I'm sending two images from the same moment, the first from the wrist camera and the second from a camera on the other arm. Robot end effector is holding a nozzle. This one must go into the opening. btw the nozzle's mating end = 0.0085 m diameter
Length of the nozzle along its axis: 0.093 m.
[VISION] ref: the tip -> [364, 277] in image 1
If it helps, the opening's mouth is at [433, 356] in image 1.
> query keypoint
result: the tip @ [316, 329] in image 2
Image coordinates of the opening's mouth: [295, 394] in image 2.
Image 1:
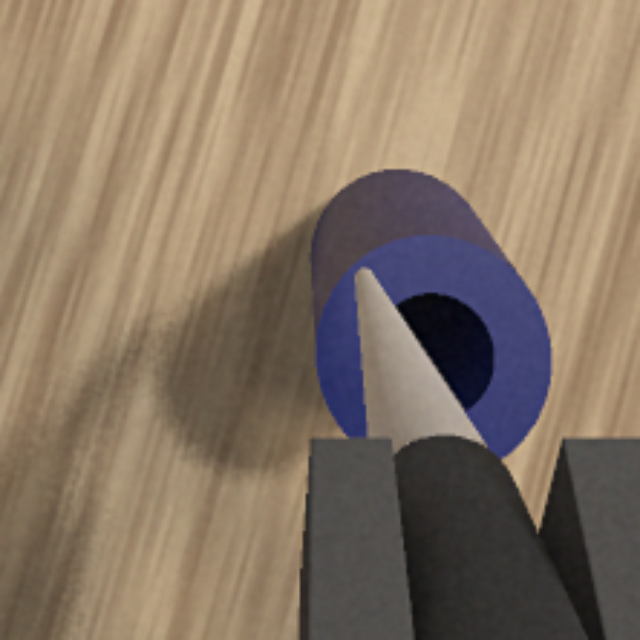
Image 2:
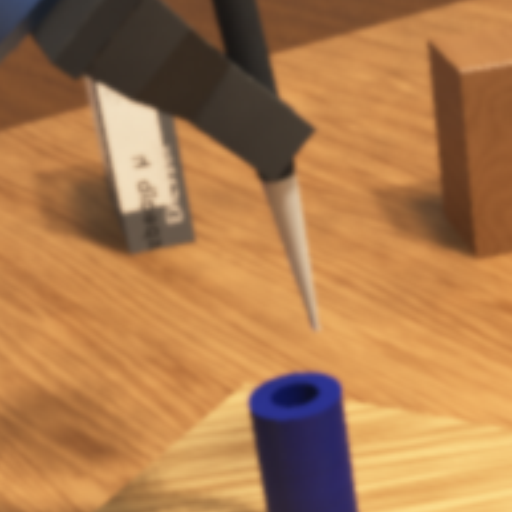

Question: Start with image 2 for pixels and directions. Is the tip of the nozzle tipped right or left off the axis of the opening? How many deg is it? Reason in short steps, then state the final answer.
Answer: Tip at [316, 329]
50 mm back along its center line: [270, 148]
If it were straight, that would be at [288, 138]
The difference has a component of 19.0 px left
At about 4.4 px/mm, that's 19.0 / 4.4 = 4.3 mm
Its rear end leans asin(4.3 / 50) = 5° that way, so its tip points right
=> 5 degrees right
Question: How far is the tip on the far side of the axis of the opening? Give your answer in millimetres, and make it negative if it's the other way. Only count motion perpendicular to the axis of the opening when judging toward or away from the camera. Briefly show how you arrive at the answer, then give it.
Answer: Image 2: tip at [316, 329], opening at [295, 394]
Image 1: tip at [364, 277], opening at [433, 356]
Let g be the gap along the axis, d the offset away from image 2's camera, and s the offset to the right in image 2
s ≈ 7.3 mm
In image 2 it looks 14.9 mm out along the axis: 0.88 g + 0.48 d - 0.01 s = 14.9
In image 1 it looks -3.6 mm across the axis (right is positive): -0.82 d + 0.57 s = -3.6
Solving: g = 11.9 mm, d = 9.5 mm
=> 9.5
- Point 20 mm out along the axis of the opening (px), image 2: [283, 321]
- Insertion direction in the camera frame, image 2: [0.06, 0.91, 0.41]
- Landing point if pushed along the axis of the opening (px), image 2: [322, 371]
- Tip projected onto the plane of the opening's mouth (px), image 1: [358, 252]
